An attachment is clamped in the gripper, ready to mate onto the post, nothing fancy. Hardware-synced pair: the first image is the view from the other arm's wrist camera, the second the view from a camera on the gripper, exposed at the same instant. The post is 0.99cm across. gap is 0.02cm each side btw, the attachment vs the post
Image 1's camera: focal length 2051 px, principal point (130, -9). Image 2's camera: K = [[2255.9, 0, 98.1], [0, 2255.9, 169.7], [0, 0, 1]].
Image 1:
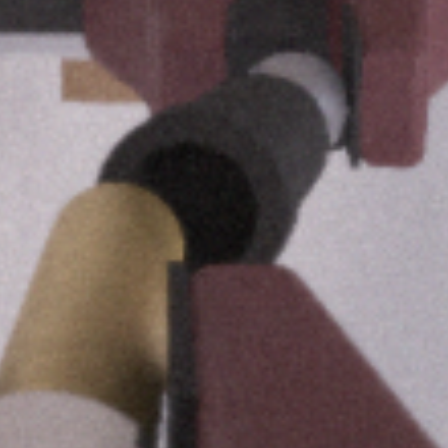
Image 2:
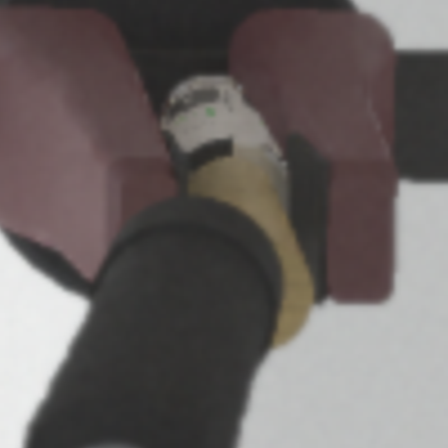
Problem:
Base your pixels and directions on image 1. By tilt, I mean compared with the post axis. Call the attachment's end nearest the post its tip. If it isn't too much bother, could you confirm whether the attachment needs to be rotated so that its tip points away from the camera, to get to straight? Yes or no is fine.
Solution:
Yes
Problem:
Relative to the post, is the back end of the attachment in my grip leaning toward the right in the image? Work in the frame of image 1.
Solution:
Yes
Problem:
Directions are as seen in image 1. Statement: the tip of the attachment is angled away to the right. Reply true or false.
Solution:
false
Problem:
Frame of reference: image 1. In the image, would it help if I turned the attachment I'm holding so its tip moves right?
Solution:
Yes
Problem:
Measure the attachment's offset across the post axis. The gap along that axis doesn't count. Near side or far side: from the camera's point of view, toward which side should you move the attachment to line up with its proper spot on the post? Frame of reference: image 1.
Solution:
Far side
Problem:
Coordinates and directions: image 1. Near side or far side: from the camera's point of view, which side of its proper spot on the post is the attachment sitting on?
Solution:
Near side
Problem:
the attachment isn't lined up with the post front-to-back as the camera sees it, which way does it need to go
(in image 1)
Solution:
back, away from the camera
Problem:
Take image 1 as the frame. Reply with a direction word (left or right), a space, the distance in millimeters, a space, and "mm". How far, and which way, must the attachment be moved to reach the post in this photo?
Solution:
left 4.8 mm
